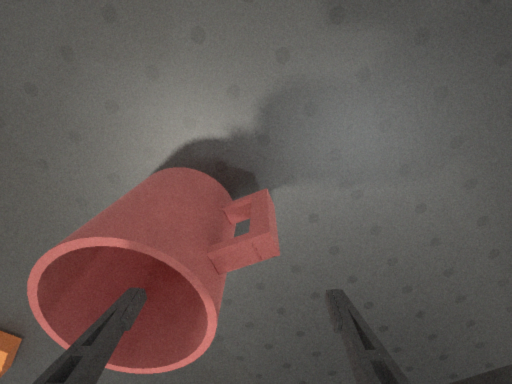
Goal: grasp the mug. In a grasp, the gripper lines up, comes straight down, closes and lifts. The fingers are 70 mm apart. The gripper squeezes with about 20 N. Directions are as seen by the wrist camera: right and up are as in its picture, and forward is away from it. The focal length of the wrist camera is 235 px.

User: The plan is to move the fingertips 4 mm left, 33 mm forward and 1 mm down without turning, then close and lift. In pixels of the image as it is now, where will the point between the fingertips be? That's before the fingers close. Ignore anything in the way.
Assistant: [233, 269]

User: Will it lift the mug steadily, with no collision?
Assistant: Yes.
